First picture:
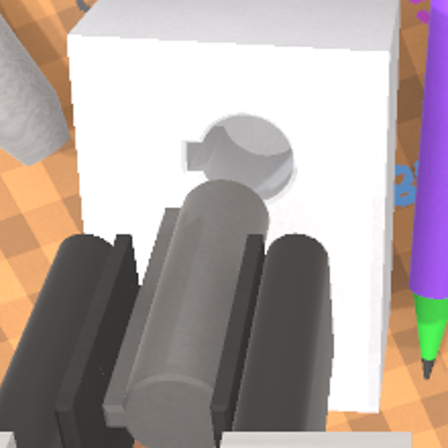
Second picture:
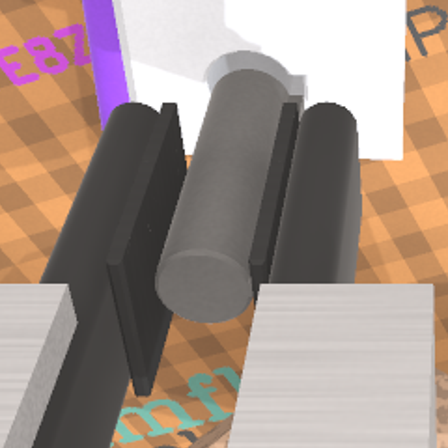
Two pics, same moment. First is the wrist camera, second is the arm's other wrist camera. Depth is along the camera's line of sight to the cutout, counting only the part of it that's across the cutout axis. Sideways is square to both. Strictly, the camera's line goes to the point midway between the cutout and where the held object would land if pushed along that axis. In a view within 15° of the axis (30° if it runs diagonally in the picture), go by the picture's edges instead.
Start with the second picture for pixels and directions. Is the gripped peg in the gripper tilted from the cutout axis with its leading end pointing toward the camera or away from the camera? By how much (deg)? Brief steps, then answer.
If it were straight, the gripped peg would be seen about 40° from end-on
It's seen about 34° from end-on
Its rear end leans 40 - 34 = 6° toward the camera, so its leading end points away from the camera
Answer: 6° away
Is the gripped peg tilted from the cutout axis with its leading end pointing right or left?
right
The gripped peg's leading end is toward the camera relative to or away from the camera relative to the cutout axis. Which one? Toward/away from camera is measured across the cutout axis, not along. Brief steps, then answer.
The second picture: leading end at [251, 101], cutout at [249, 87]
The first picture: leading end at [225, 215], cutout at [246, 161]
Let g be the gap along the axis, d the offset away from the second picture's camera, and s the offset to the right in the second picture
s ≈ 0.7 mm
In the second picture it looks 2.1 mm out along the axis: 0.64 g + 0.77 d = 2.1
In the first picture it looks 7.9 mm out along the axis: 0.4 g - 0.9 d + 0.15 s = 7.9
Solving: g = 8.9 mm, d = -4.7 mm
Answer: toward
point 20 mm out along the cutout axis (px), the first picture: [223, 220]
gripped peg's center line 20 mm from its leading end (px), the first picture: [204, 301]
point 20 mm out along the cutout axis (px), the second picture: [234, 174]
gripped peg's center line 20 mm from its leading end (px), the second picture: [231, 180]
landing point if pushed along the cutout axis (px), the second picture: [257, 65]
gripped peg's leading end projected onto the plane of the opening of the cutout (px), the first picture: [235, 189]
